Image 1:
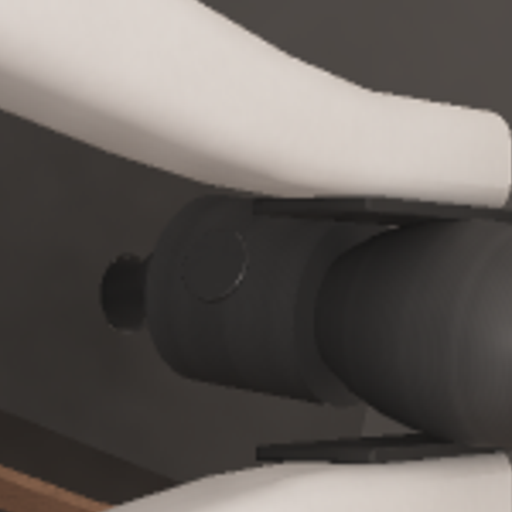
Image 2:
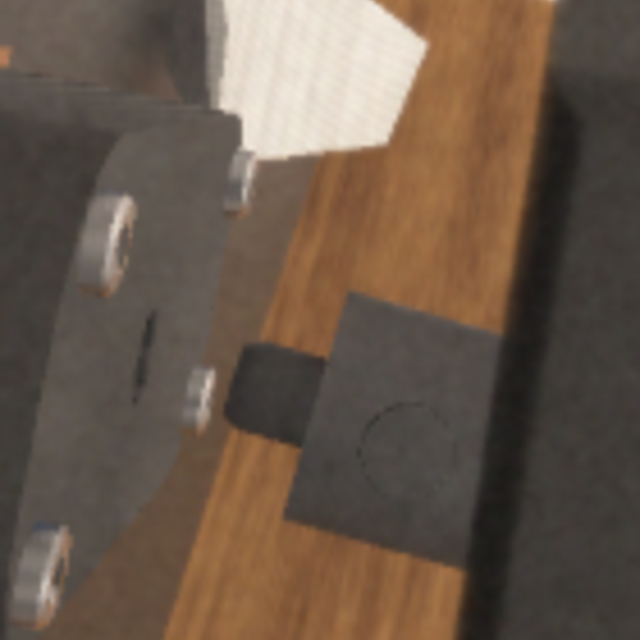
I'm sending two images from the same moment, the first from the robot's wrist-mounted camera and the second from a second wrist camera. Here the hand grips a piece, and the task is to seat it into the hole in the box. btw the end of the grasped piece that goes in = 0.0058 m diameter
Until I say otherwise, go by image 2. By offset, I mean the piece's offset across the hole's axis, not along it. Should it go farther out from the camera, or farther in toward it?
Farther out from the camera, 4.0 mm.

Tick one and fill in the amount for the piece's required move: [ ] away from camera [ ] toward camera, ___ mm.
Away from camera, 4.0 mm

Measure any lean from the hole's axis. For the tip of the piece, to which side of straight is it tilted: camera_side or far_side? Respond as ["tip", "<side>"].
["tip", "camera_side"]

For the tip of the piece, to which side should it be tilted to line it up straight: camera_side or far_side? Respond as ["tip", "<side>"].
["tip", "far_side"]

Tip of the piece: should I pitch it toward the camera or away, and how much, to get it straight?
Away, 2.6°

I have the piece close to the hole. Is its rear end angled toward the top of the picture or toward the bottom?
Bottom

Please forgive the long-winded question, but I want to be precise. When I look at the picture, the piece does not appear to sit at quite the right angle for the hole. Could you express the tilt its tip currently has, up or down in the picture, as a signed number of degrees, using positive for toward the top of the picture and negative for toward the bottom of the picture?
+4.8°
